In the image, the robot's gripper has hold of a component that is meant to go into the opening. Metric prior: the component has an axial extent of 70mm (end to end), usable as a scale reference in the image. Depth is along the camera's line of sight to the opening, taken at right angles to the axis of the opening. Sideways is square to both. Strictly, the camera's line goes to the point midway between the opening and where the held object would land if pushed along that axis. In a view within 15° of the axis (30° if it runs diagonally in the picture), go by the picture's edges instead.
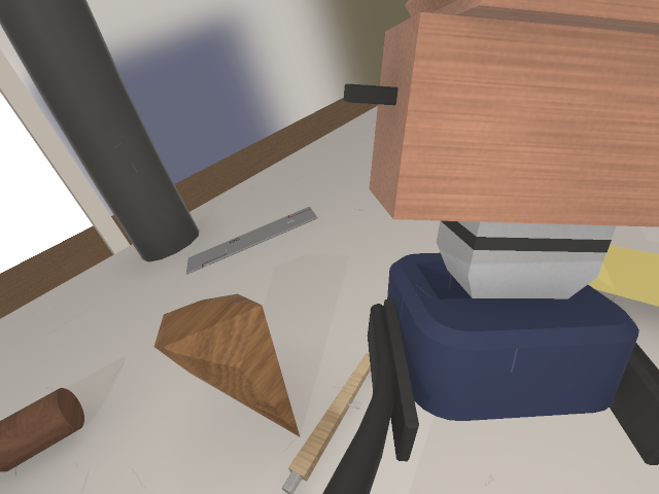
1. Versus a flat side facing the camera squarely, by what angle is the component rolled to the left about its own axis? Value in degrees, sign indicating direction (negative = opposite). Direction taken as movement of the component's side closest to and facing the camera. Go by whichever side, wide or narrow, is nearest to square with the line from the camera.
-34

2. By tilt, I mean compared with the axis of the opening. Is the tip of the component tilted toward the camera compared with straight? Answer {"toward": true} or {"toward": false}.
{"toward": true}

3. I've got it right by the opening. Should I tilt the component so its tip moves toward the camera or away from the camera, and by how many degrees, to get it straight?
Tip away from the camera, 2°

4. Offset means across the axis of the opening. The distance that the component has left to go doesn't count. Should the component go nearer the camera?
No

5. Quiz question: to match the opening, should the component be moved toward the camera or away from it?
Away from it

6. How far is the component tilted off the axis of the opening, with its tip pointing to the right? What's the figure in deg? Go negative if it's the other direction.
-2

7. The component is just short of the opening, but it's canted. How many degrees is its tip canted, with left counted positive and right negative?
+2°

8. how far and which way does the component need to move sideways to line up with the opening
4.1 mm left

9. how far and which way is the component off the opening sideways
4.1 mm right
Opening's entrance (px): (484, 277)
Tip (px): (504, 283)
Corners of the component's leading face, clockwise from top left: (447, 269), (531, 270), (568, 298), (472, 298)
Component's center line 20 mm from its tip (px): (529, 189)
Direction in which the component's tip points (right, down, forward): [-0.06, 0.92, 0.38]

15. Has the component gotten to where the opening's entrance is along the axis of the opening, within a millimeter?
Yes
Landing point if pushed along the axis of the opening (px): (503, 286)
